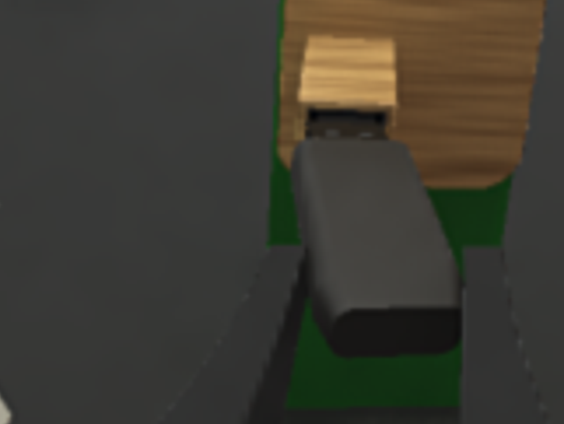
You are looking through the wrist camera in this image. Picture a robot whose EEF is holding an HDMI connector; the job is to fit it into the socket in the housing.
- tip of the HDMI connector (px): (343,133)
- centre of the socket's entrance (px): (346,122)
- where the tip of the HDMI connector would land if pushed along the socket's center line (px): (345,98)
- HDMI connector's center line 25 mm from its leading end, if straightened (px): (338,225)
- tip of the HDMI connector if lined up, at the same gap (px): (344,159)

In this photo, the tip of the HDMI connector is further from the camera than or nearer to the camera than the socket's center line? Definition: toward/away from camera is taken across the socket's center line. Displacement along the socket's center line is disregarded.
nearer

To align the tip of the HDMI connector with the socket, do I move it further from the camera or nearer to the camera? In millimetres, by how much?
5.4 mm further

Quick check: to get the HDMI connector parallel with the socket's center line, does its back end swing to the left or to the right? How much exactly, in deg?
9° left

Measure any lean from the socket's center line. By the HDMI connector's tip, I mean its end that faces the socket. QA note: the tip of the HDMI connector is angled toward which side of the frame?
Left

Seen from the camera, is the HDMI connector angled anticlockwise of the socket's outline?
No

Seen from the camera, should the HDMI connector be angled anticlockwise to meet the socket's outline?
Yes

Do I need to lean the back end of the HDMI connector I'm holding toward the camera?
No.

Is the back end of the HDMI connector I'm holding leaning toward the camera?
Yes.

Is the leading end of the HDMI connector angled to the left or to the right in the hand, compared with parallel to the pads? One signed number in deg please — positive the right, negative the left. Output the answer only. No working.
-17
